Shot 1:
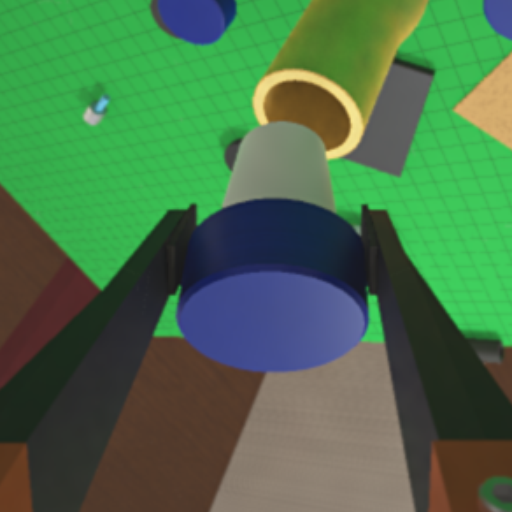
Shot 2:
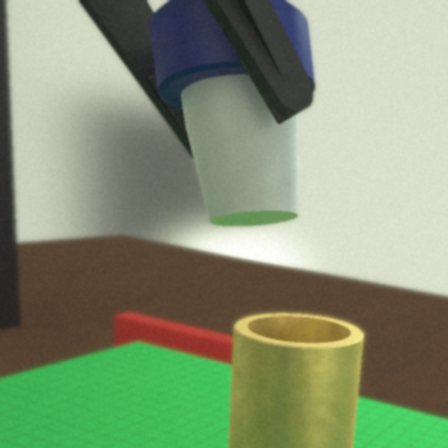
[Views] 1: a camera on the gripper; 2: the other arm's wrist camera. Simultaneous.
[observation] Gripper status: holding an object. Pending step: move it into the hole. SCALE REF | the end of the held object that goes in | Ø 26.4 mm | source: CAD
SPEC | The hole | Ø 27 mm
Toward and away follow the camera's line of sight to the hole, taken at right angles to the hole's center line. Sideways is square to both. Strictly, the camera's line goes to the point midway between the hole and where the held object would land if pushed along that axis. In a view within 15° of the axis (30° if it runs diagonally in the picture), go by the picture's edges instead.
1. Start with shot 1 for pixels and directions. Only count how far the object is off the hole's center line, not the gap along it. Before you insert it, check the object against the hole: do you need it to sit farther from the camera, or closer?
Farther
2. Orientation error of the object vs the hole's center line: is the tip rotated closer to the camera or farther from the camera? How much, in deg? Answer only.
Farther, 7.7°
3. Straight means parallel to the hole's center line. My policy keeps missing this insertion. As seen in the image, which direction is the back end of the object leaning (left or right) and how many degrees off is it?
Right, 16.9 degrees
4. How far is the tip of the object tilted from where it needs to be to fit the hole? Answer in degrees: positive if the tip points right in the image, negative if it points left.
-16.9°
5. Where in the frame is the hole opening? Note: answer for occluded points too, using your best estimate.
(306, 117)
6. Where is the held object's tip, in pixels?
(282, 154)
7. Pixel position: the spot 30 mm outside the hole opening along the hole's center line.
(268, 191)
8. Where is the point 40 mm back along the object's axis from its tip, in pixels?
(274, 295)
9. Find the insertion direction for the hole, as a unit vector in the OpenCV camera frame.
[0.30, -0.64, 0.71]
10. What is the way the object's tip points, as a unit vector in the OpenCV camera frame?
[-0.02, -0.66, 0.75]
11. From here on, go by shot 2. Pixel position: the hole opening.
(299, 328)
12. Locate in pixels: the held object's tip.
(254, 219)
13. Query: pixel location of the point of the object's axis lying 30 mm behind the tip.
(239, 94)
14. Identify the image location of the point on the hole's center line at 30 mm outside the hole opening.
(307, 213)
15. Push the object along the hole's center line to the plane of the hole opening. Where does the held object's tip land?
(249, 328)
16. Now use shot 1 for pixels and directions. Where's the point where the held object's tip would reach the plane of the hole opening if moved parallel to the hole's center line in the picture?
(318, 85)
